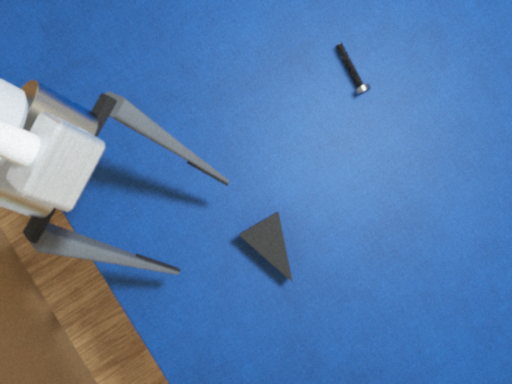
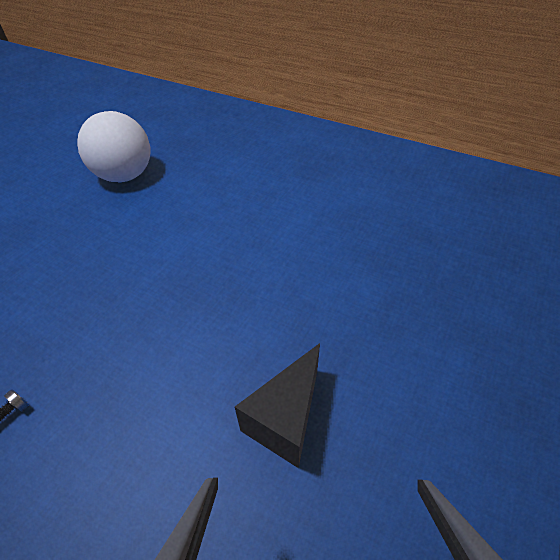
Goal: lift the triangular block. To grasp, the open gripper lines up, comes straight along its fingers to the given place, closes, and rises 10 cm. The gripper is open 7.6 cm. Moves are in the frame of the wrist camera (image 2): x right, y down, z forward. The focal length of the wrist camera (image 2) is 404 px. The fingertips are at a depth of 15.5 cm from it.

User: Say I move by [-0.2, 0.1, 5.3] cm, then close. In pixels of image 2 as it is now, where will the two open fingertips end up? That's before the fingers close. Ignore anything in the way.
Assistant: [229, 433] and [378, 434]

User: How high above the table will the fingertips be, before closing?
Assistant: 3.6 cm

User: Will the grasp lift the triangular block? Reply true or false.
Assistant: false
